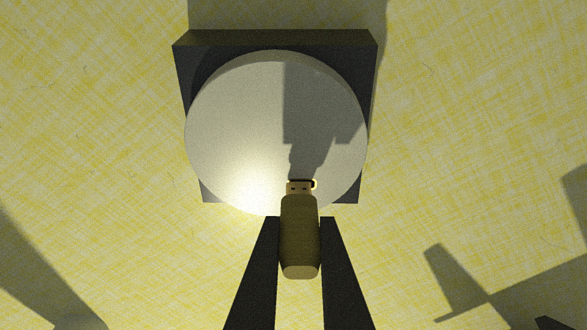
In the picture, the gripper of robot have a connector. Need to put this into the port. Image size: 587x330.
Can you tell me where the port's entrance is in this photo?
(302, 184)

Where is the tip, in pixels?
(298, 185)

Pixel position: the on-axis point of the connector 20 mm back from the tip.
(299, 217)

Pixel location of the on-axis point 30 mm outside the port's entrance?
(302, 233)

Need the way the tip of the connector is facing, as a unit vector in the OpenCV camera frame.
[0.00, -0.57, 0.82]

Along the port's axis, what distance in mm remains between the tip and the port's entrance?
2 mm

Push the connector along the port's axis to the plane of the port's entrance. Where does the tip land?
(298, 182)

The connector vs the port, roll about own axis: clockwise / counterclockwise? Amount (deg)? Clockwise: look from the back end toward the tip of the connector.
0°

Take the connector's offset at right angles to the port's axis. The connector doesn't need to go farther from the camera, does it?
Yes, it does.

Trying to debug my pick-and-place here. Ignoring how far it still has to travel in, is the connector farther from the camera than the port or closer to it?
Closer
